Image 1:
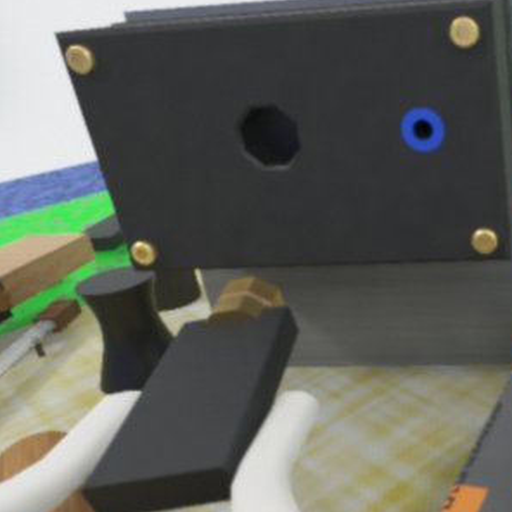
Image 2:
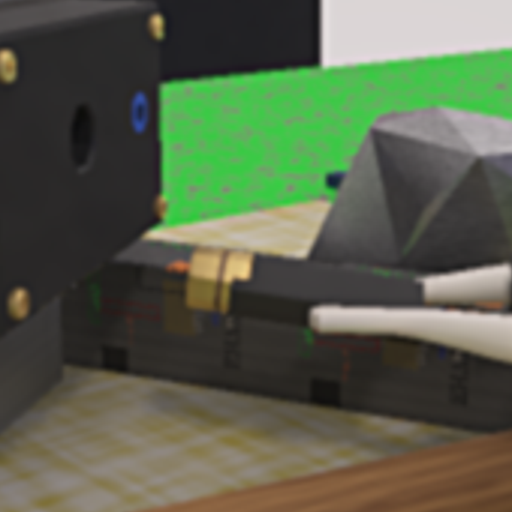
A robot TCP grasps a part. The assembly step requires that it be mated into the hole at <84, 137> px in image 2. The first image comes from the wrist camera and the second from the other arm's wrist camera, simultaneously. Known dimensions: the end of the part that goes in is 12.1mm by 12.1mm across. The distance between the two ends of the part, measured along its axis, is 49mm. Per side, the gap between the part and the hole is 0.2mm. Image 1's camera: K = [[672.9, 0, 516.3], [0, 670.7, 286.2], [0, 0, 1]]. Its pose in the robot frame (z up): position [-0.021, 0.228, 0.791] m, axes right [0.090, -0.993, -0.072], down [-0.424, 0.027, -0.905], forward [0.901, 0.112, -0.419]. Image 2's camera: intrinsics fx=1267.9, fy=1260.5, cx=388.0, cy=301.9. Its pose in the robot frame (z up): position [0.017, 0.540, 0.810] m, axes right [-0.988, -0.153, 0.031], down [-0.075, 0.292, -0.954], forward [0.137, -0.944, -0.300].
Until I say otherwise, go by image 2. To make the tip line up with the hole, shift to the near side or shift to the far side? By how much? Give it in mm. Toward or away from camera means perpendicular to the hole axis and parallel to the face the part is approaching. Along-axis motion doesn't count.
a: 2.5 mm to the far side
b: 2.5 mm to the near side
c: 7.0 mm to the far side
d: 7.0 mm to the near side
d

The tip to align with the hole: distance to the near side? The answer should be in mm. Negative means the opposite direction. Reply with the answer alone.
7.0

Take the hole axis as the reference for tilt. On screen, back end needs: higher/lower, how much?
Higher, 5°

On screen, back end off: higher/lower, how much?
Lower, 5°

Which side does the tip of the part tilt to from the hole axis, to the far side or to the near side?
near side

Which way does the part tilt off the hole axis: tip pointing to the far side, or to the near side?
near side
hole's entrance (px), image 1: [268, 138]
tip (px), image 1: [254, 302]
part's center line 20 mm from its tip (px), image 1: [223, 364]
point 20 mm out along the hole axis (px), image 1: [222, 162]
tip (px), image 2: [191, 275]
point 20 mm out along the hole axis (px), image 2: [178, 142]
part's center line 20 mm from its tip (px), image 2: [286, 290]
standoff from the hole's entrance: 22.1 mm
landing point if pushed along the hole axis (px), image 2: [89, 268]
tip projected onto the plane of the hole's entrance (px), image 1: [296, 259]
